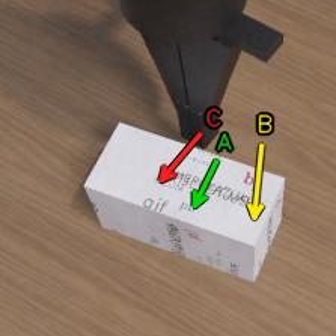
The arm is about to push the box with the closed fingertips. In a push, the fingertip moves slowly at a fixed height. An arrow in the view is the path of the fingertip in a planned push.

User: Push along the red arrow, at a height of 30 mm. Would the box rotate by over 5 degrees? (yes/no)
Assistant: yes
